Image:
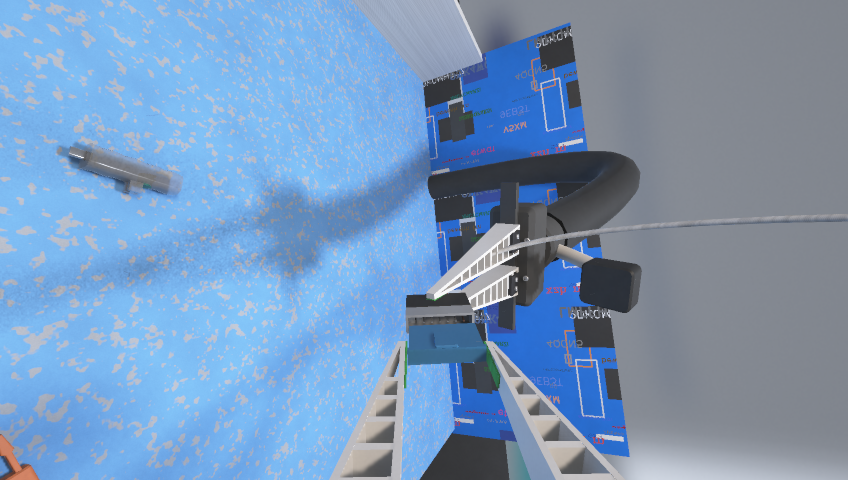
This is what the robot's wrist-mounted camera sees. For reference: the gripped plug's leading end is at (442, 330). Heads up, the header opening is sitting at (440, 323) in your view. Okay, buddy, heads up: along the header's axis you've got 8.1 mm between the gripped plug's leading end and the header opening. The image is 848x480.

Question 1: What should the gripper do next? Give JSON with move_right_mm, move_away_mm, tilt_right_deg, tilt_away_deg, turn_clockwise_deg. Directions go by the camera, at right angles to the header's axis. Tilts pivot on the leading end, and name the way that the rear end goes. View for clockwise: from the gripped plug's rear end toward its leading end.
{"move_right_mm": -0.2, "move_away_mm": 0.0, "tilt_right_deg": 0, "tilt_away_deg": 0, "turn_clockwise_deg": 0}
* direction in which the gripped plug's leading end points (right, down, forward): [-0.04, -0.20, 0.98]
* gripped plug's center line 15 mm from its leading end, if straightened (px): (445, 346)
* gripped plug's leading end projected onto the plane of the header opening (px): (440, 323)
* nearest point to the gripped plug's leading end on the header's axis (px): (441, 330)
